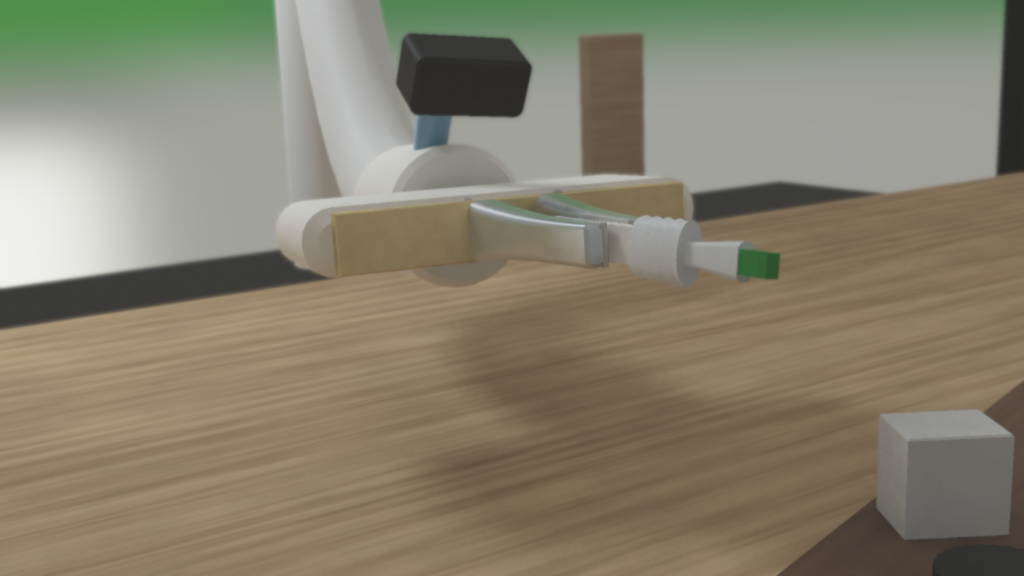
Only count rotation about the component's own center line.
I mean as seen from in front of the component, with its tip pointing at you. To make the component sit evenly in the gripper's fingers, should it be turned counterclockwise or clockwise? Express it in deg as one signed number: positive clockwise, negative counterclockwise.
-8
